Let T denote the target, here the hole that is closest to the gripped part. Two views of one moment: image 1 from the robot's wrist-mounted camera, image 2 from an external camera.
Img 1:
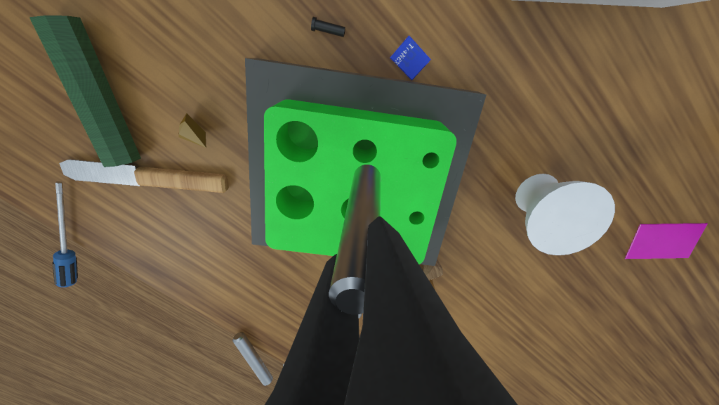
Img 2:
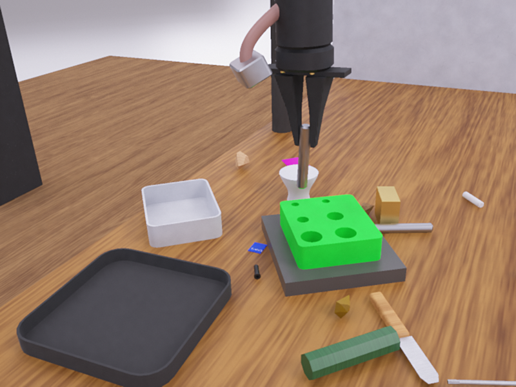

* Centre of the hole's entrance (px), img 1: (364, 151)
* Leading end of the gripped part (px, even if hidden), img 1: (367, 175)
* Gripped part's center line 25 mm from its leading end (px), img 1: (364, 199)
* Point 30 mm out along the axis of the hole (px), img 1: (364, 168)
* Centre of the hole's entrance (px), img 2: (302, 219)
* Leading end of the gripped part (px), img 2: (301, 187)
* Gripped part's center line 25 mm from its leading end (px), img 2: (303, 168)
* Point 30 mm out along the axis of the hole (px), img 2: (303, 198)
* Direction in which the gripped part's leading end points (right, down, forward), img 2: [-0.02, 0.88, 0.47]
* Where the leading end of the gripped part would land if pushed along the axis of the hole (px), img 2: (301, 219)
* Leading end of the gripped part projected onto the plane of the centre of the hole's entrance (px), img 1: (367, 149)

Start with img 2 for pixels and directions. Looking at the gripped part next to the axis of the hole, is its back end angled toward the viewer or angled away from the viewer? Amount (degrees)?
1° toward

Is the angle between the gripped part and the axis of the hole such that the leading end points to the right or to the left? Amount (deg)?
3° left

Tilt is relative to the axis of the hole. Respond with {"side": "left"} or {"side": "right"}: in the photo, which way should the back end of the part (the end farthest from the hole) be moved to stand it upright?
{"side": "left"}

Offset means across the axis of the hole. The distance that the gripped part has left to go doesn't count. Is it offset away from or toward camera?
Away

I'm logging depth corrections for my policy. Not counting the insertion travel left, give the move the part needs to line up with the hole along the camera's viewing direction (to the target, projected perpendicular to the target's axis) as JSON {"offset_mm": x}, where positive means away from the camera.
{"offset_mm": -1.1}

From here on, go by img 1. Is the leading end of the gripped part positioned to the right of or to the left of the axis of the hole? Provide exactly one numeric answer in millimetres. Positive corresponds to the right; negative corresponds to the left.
1.7
